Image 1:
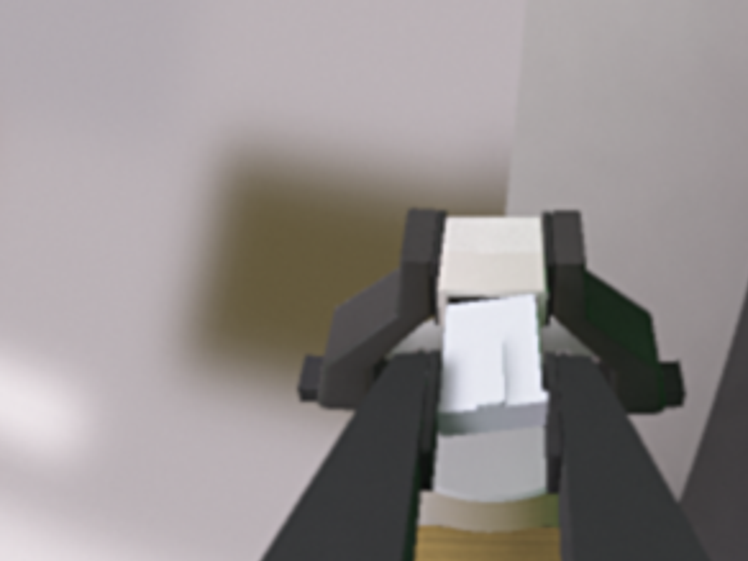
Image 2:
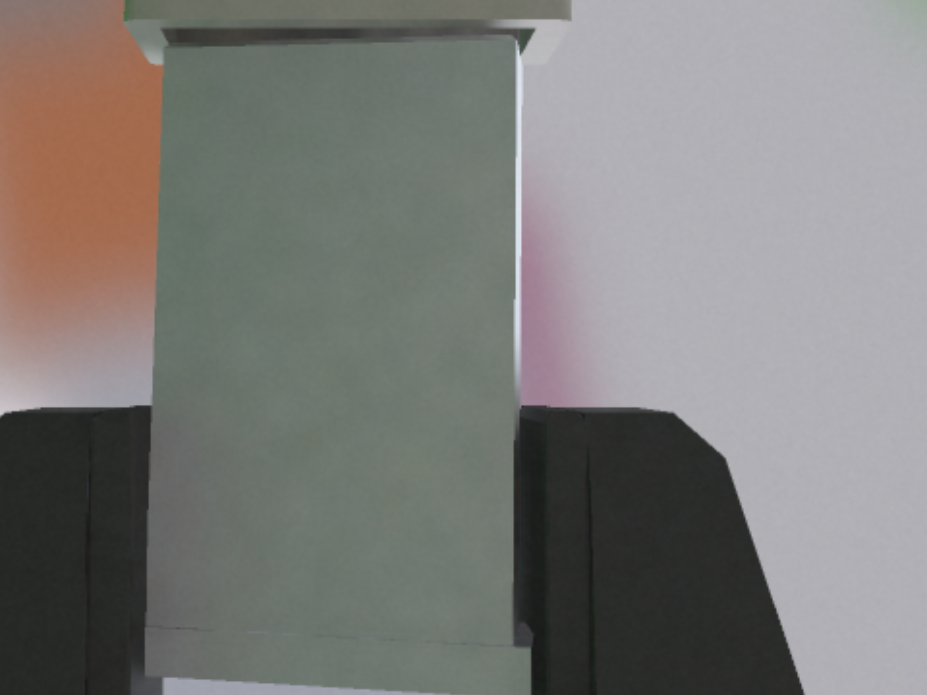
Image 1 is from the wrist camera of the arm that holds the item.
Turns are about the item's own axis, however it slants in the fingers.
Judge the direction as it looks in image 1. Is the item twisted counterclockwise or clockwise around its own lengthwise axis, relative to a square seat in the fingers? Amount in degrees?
10 degrees counterclockwise
